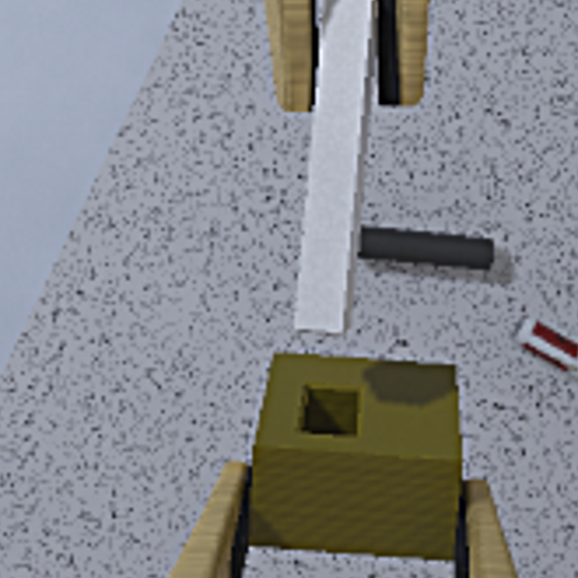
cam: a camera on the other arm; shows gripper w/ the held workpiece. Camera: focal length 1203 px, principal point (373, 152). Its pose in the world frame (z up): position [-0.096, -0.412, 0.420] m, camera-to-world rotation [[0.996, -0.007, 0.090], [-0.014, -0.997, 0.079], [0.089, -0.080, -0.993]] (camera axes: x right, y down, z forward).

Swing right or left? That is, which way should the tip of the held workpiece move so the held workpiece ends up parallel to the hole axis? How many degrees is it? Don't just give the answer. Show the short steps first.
Tip at (323, 331)
30 mm back along its center line: (343, 110)
If it were straight, that would be at (335, 119)
The difference has a component of 7.2 px right
At about 7.63 px/mm, that's 7.2 / 7.63 = 0.9 mm
Its back end leans asin(0.9 / 30) = 2° that way, so its tip points left
Answer: right, 2°

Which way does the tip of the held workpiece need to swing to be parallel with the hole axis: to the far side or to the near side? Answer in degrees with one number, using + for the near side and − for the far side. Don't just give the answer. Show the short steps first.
If it were straight, the held workpiece would be seen about 62° from end-on
It's seen about 86° from end-on
Its back end leans 86 - 62 = 24° to the far side, so its tip points to the near side
Answer: -24

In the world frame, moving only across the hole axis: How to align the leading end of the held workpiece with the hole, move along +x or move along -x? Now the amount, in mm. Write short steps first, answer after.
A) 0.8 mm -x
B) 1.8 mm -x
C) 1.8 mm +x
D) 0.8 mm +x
Move right ≈ 1.8 mm, along [1.00, -0.07, 0.06]
Move to the far side ≈ -0.2 mm, along [0.08, 0.41, -0.91]
x: 1.8 × 1.0 + -0.2 × 0.08 = 1.8 mm
Answer: C

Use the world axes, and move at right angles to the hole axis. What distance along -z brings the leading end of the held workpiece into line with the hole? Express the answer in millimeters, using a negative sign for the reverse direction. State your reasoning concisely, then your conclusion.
Move right ≈ 1.8 mm, along [1.00, -0.07, 0.06]
Move to the far side ≈ -0.2 mm, along [0.08, 0.41, -0.91]
z: 1.8 × 0.06 + -0.2 × -0.91 = 0.3 mm
Answer: -0.3

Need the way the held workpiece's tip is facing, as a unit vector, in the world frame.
[-0.10, -0.99, -0.01]

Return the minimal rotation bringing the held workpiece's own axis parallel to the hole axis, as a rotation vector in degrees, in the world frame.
[24, -2, 3]

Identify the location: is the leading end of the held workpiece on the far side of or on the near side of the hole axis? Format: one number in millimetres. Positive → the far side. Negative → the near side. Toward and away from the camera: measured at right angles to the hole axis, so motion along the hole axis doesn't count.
+0.2

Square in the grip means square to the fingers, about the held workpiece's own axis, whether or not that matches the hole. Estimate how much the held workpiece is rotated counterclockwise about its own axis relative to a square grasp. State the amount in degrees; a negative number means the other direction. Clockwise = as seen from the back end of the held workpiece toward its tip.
-21

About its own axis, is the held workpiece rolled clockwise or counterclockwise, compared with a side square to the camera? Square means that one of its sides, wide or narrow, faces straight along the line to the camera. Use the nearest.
clockwise
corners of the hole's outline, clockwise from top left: (308, 383), (360, 387), (356, 434), (301, 430)
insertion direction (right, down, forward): [-0.07, 0.94, 0.34]
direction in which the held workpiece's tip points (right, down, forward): [-0.09, 0.99, -0.08]
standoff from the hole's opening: 11.7 mm
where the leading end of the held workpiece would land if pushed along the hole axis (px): (318, 406)
